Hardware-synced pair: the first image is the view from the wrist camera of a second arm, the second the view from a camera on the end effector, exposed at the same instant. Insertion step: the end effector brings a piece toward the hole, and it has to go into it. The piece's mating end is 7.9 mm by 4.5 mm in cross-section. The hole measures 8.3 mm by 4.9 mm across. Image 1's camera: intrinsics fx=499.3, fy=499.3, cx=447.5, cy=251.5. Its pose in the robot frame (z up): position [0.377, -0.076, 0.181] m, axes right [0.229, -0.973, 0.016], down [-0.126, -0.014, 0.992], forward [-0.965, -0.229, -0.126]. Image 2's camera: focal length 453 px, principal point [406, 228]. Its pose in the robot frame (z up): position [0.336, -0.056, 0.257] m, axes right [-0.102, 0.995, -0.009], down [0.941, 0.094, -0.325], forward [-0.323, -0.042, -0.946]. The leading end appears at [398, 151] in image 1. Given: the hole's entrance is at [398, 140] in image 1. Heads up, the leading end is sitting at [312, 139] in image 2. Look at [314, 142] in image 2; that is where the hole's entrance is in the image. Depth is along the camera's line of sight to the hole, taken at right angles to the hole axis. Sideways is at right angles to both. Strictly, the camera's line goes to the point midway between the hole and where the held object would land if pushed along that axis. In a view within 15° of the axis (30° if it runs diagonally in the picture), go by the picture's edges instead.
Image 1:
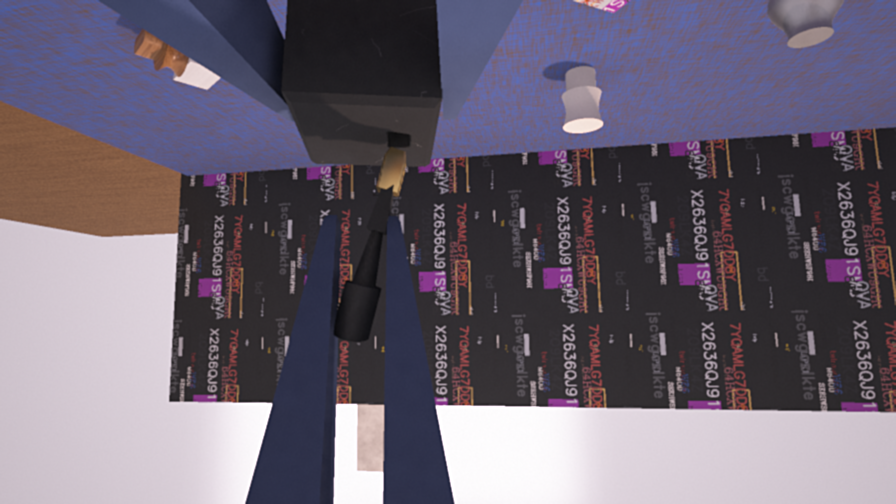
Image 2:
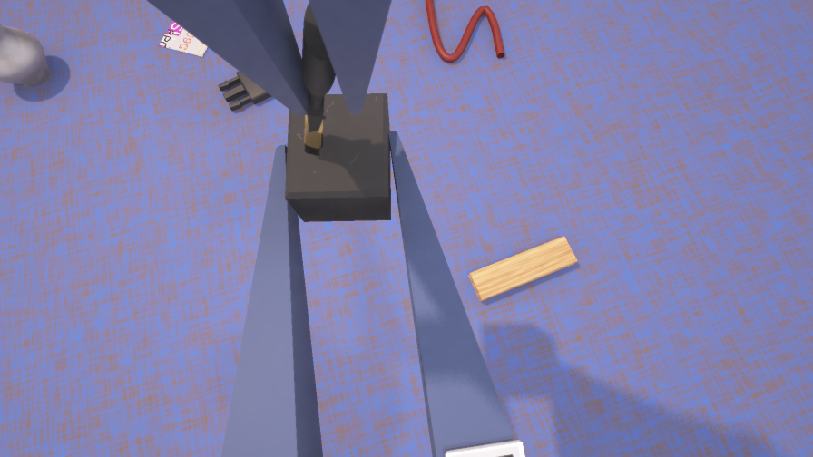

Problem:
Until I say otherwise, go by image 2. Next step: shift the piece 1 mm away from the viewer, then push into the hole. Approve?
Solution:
Not yet. Tilt the piece's tail end 16.5° to the left and 3.6° toward the viewer, pivoting on its leading end. Then make that move, and guide it straight in.
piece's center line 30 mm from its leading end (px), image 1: [362, 291]
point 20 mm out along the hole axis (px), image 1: [397, 232]
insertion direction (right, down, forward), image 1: [-0.01, -0.98, 0.20]
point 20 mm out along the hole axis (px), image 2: [297, 105]
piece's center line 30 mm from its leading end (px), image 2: [319, 58]
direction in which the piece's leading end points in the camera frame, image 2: [-0.24, 0.41, 0.88]
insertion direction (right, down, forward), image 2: [0.00, 0.25, 0.97]
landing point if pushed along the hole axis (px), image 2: [314, 143]
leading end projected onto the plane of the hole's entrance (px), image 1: [398, 139]
